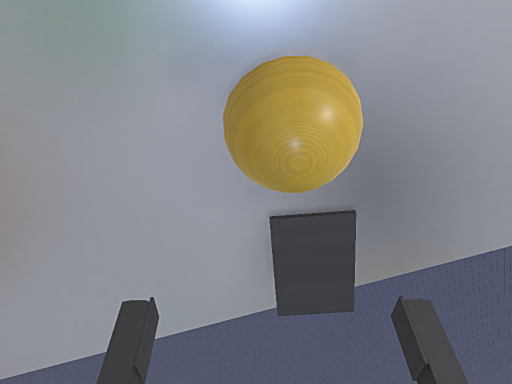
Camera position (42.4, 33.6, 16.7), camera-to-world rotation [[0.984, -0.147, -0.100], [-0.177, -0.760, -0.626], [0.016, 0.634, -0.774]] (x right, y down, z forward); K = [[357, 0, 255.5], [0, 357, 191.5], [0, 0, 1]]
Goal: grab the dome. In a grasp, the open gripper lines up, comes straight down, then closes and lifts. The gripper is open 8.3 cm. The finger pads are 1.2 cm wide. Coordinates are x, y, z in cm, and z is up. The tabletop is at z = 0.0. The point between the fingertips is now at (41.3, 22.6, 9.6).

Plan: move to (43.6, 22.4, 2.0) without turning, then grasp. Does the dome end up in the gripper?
No

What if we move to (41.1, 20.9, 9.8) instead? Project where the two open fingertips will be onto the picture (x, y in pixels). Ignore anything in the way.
(168, 338) and (389, 337)

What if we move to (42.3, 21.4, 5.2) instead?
(206, 236) and (385, 236)

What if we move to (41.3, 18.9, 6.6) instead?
(196, 294) and (369, 294)
